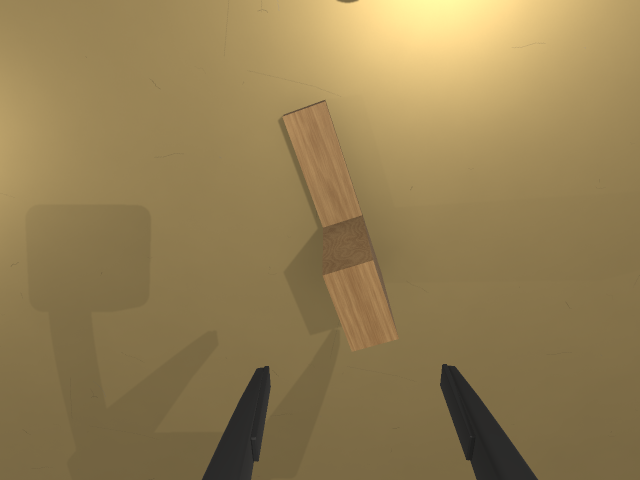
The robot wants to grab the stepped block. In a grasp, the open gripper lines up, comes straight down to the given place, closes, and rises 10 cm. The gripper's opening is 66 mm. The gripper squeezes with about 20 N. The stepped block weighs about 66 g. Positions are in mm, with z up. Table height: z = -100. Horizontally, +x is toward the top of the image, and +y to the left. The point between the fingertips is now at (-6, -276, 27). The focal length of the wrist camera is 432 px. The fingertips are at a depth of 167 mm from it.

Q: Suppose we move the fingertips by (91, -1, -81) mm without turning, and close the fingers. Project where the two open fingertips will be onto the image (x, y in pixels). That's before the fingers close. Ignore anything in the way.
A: (284, 109) and (422, 106)

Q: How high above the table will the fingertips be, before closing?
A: 46 mm

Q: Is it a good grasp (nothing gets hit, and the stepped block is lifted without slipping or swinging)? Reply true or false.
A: false
